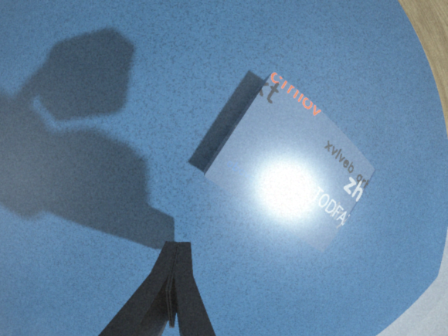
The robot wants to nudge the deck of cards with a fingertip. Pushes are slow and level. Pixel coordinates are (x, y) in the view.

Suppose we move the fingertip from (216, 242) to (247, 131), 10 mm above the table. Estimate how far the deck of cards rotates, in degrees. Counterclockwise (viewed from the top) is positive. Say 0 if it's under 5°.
-39
